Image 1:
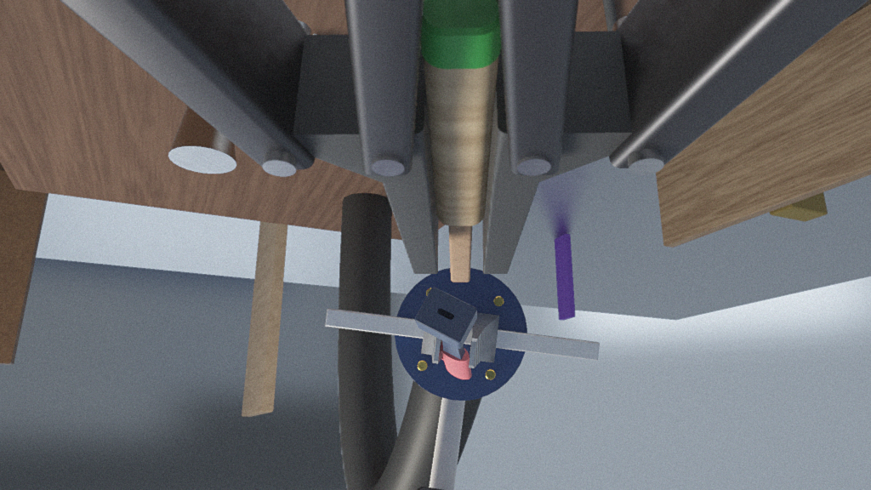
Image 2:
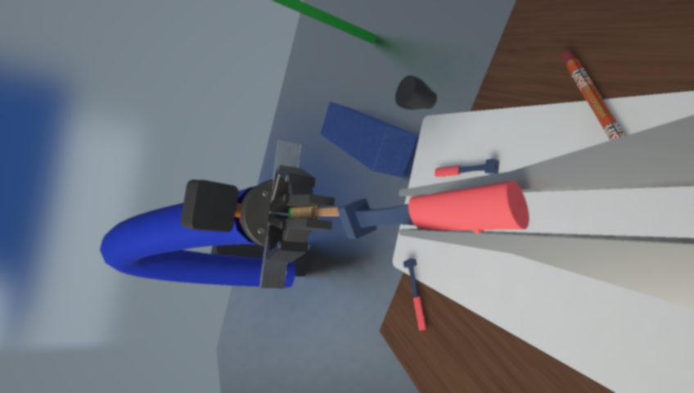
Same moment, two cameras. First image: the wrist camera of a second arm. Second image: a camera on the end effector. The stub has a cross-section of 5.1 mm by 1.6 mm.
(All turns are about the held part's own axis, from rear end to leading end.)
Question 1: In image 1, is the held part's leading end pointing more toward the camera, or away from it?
toward

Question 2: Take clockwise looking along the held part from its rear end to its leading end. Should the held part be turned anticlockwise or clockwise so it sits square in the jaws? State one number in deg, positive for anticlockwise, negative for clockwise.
-21

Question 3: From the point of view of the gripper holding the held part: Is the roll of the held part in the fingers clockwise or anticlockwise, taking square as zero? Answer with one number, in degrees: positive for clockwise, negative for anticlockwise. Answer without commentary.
-21

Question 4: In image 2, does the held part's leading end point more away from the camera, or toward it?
away

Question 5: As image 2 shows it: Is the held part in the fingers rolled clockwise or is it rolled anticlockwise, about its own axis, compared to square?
anticlockwise

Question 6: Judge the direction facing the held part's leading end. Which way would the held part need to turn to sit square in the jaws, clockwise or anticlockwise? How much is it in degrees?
anticlockwise, 21°
